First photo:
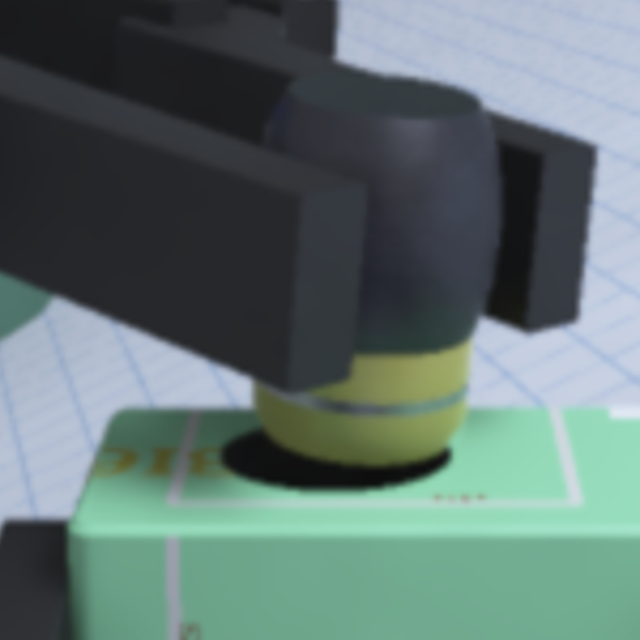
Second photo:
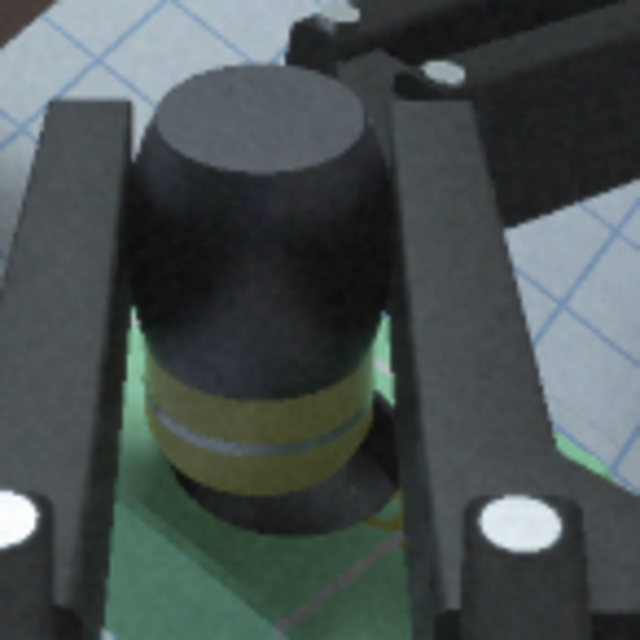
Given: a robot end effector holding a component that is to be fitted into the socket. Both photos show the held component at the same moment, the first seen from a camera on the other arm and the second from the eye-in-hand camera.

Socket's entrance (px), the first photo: (335, 453)
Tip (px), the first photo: (356, 427)
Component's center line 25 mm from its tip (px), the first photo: (382, 135)
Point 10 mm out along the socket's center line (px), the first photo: (335, 336)
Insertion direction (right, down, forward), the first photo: [0.00, 0.98, 0.22]
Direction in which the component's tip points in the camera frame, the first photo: [-0.09, 0.96, 0.27]
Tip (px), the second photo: (258, 428)
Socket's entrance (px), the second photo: (289, 444)
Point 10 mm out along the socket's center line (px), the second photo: (293, 347)
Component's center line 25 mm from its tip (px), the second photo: (260, 154)
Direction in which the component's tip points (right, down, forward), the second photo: [0.00, 0.92, 0.38]
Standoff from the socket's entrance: 1.7 mm
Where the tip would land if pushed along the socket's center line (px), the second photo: (258, 444)
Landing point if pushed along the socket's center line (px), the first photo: (356, 447)

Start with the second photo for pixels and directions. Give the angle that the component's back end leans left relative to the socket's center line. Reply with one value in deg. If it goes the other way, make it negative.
+1

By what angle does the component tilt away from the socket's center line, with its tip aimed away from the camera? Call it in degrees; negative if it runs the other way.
-6

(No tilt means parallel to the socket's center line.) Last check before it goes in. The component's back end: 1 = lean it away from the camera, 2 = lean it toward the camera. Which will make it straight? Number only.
2

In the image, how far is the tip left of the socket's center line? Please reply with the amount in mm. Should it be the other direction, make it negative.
+2.4

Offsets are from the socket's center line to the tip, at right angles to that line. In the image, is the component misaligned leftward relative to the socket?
Yes

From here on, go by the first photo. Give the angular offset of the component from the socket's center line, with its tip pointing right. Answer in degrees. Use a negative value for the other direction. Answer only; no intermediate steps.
-5

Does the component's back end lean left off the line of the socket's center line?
No
